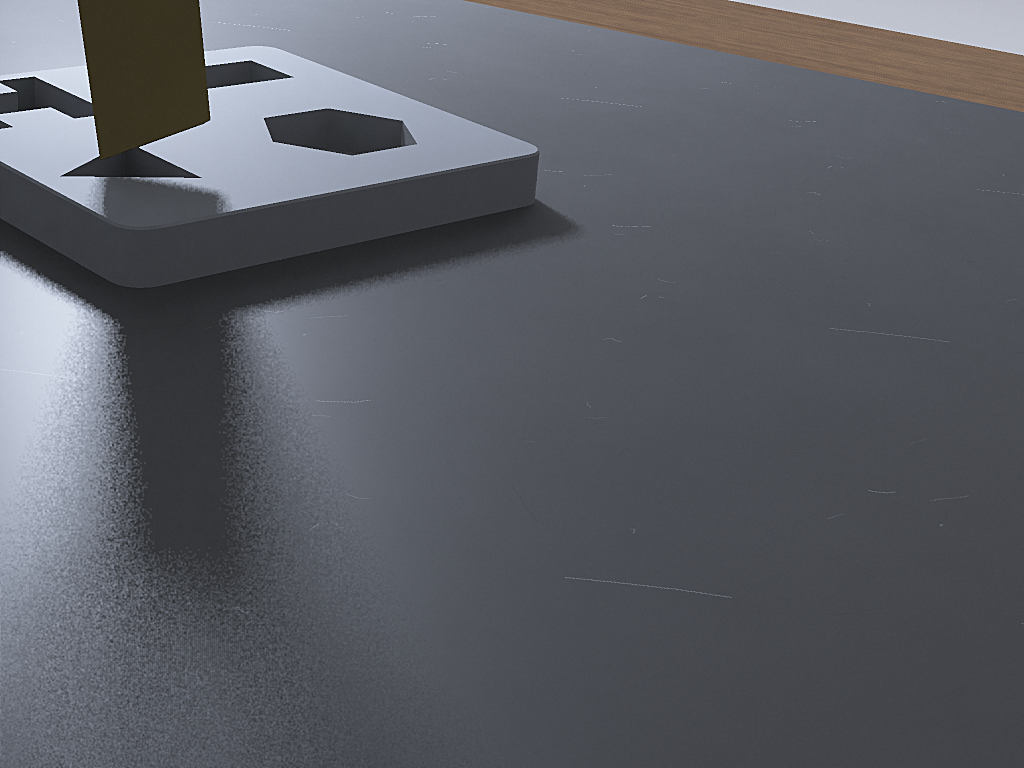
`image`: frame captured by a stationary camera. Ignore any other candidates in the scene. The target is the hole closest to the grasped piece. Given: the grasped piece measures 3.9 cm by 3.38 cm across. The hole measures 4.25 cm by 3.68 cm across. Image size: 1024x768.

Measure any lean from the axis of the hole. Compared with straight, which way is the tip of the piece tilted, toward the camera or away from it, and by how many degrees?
Away from the camera, 12°
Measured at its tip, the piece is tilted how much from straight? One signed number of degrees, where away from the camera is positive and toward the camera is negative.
+12°
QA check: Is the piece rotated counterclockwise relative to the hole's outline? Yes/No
Yes
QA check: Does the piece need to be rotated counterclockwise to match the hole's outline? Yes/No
No
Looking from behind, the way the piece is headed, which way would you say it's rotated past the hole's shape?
Counterclockwise.
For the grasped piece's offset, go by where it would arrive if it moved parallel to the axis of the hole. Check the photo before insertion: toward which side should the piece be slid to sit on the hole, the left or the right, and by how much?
The left, 2.3 mm
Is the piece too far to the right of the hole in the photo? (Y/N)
Y
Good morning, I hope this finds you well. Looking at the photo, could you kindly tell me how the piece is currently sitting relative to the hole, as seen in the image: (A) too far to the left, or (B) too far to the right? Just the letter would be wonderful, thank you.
B
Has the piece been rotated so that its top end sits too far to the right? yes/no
no
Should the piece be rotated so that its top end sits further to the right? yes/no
yes
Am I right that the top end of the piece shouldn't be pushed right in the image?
No
